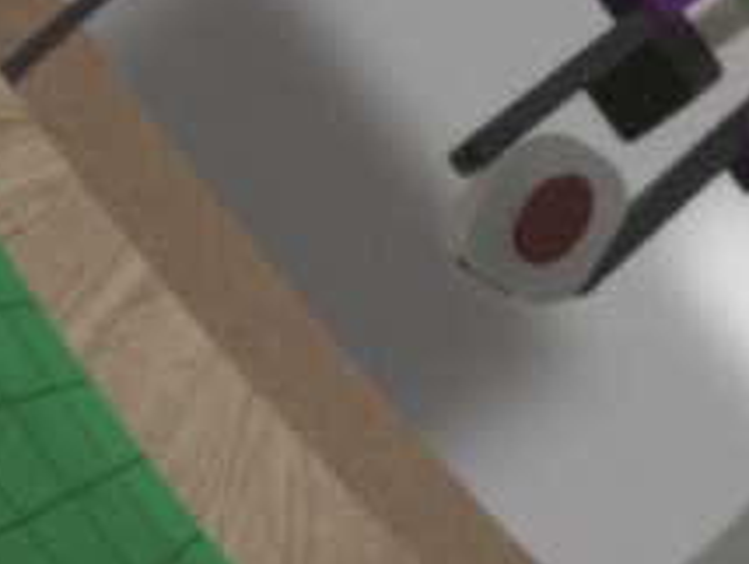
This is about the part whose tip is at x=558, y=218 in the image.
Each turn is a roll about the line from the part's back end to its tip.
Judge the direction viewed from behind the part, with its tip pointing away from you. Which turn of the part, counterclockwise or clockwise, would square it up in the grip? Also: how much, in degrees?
19° counterclockwise
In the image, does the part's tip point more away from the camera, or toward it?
Toward
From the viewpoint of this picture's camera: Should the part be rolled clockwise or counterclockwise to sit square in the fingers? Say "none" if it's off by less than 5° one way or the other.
Clockwise
